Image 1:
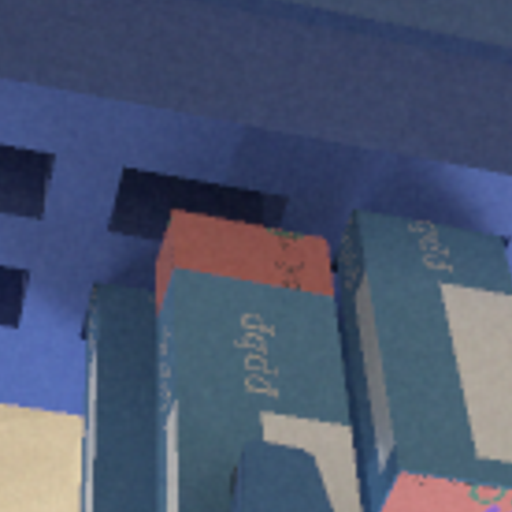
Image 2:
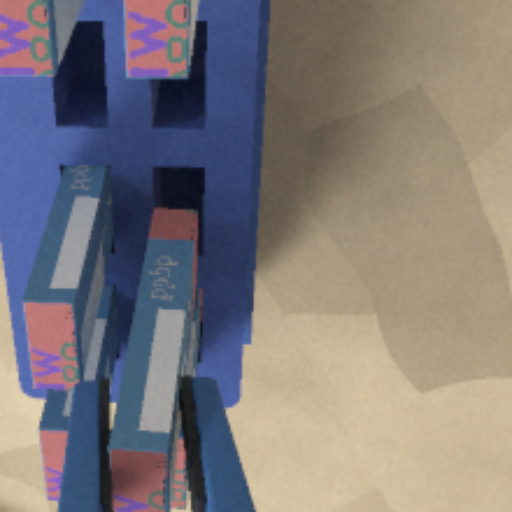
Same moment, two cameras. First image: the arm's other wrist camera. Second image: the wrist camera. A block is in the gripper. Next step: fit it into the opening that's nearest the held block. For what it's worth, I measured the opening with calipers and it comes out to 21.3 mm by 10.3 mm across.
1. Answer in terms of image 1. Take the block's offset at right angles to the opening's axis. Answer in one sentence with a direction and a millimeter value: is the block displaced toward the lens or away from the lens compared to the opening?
It is displaced 2 mm away from the lens.
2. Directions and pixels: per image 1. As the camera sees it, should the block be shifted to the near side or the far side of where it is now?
the near side
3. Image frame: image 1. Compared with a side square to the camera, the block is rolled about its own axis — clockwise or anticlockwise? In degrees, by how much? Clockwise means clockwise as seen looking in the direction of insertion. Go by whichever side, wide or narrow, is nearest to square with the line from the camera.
clockwise, 19°
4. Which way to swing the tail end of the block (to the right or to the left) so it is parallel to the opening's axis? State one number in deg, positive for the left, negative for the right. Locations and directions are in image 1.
0
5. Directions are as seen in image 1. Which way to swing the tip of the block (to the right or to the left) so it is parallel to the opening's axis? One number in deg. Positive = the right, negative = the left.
0
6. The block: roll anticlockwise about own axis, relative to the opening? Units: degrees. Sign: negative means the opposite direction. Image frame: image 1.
-1
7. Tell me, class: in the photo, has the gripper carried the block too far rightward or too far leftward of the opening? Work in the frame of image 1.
It has carried it too far rightward.
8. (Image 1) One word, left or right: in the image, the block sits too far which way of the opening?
right
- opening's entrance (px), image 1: (197, 214)
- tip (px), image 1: (241, 249)
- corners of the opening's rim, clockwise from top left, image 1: (123, 166), (289, 197), (267, 260), (106, 231)
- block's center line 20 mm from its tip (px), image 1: (248, 360)
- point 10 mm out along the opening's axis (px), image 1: (199, 264)
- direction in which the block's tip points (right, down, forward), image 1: [-0.01, -0.70, 0.71]
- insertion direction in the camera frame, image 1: [-0.01, -0.69, 0.73]
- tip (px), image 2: (175, 249)
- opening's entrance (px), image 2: (178, 212)
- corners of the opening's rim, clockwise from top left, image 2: (152, 166), (204, 167), (203, 256), (154, 254)
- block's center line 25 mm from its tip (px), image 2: (164, 326)
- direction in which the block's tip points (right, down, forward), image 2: [0.15, -0.61, 0.78]
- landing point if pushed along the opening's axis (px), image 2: (177, 235)
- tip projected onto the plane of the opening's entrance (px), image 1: (239, 223)
